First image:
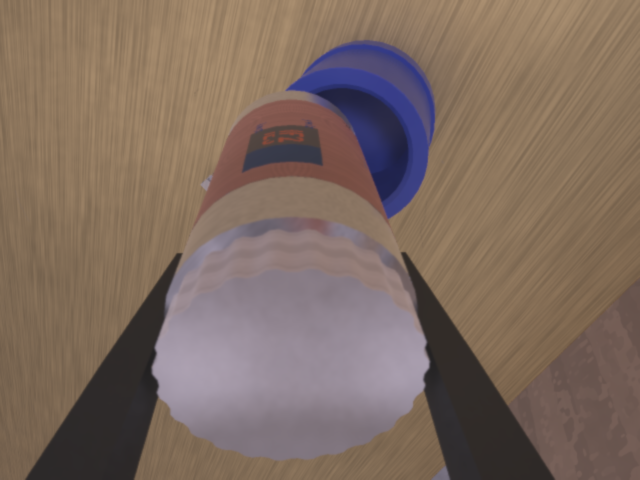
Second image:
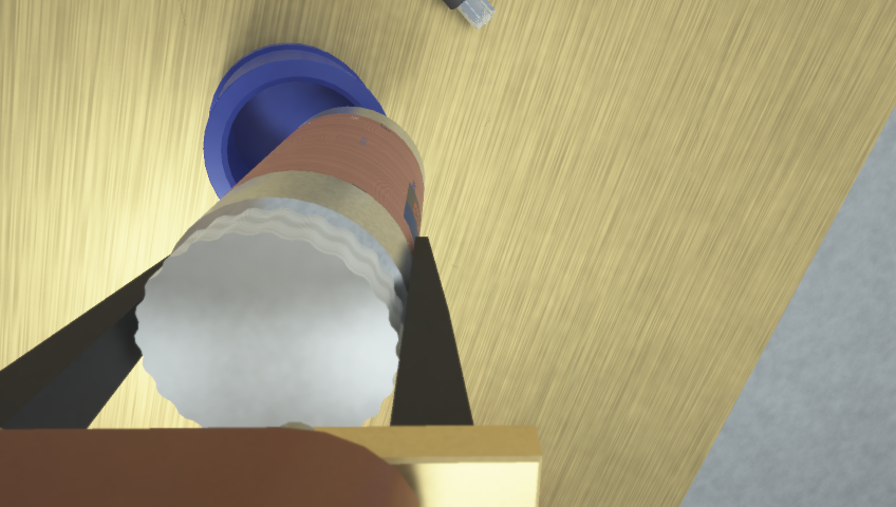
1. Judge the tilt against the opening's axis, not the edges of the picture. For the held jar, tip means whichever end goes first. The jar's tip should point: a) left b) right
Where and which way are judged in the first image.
b
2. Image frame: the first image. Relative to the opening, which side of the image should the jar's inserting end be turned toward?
Right
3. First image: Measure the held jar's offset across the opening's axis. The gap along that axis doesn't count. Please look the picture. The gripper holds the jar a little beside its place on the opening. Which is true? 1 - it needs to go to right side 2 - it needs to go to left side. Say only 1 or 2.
1
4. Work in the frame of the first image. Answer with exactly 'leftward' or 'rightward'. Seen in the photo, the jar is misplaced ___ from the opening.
leftward
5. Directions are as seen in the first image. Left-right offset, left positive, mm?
16.6 mm
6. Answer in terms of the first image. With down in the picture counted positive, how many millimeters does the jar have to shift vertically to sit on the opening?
5.1 mm
